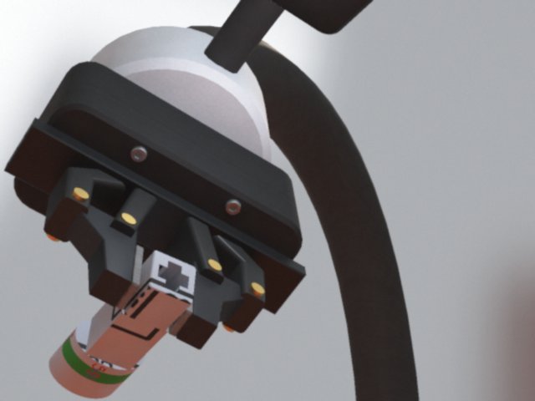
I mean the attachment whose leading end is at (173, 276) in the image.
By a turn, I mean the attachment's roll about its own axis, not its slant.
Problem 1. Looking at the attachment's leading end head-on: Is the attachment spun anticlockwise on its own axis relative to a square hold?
Yes

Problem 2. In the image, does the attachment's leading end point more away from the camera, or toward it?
Toward

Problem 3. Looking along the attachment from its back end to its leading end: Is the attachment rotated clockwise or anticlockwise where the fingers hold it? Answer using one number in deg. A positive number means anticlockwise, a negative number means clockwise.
-6

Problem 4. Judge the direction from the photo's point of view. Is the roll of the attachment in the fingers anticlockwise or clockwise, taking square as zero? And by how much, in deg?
6 deg anticlockwise
